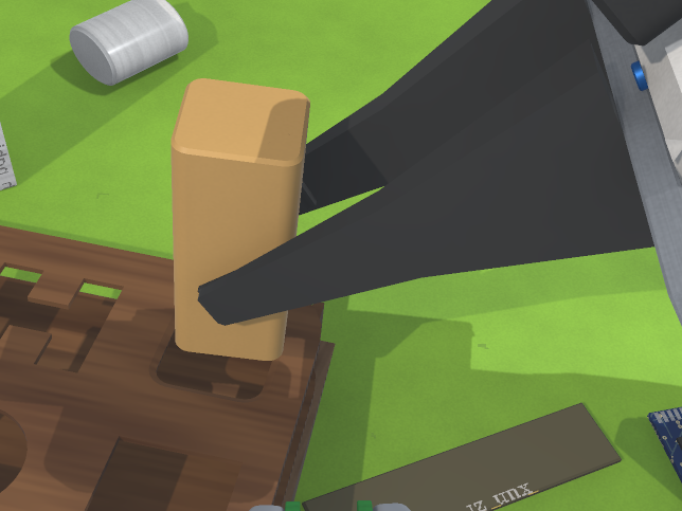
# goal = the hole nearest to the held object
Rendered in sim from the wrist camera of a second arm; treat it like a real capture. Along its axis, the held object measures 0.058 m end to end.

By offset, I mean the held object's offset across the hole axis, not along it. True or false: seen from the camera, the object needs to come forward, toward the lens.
False
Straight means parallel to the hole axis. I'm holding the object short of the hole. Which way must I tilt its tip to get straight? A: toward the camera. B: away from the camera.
A
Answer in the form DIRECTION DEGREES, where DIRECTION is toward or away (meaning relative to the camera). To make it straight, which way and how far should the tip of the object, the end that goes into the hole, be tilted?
toward 3
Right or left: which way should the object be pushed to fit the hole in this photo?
It should be pushed to the left.
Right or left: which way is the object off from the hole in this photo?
It's off to the right.
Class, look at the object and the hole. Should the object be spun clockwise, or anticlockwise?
clockwise
